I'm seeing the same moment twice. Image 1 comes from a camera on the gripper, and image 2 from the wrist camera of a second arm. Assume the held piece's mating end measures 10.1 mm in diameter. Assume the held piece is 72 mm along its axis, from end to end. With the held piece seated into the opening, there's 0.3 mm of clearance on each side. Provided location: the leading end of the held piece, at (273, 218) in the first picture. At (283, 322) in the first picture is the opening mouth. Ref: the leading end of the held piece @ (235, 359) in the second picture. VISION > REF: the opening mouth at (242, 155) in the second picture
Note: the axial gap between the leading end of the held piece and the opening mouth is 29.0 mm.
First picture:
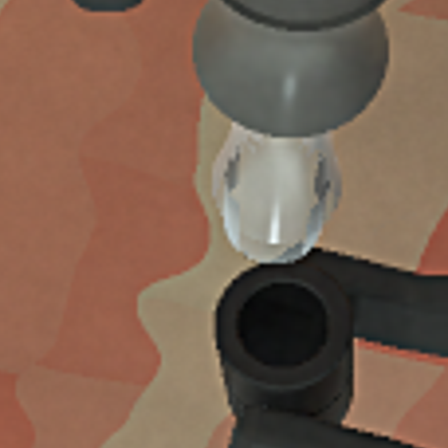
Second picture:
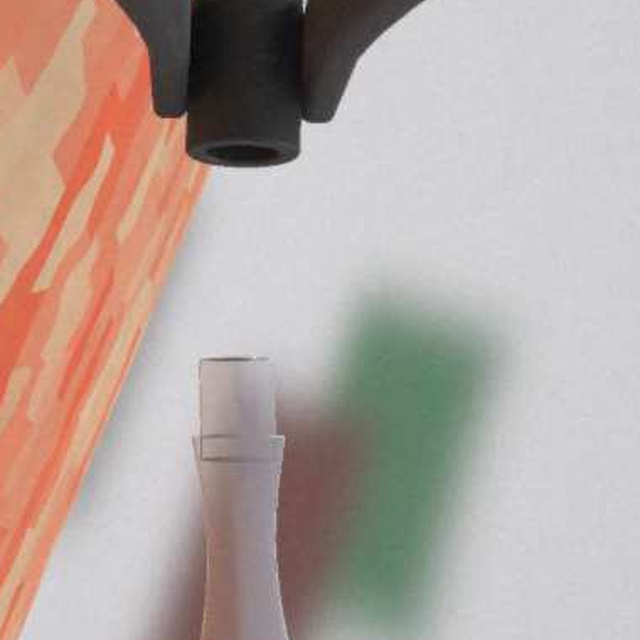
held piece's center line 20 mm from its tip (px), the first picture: (280, 141)
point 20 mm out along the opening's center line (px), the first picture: (275, 254)
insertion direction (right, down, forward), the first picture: [0.11, 0.40, 0.91]
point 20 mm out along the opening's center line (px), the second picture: (237, 294)
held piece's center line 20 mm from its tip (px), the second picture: (240, 513)
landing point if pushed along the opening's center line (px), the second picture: (241, 155)
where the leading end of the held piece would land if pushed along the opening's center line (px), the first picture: (283, 322)
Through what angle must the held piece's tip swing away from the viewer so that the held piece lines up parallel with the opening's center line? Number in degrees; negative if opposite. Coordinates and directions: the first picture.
-4.9
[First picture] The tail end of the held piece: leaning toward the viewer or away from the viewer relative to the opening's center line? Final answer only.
toward
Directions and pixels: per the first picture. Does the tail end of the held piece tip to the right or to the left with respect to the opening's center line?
right
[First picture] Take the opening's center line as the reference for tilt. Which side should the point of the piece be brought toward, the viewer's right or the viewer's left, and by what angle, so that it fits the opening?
The viewer's right, 4.1°
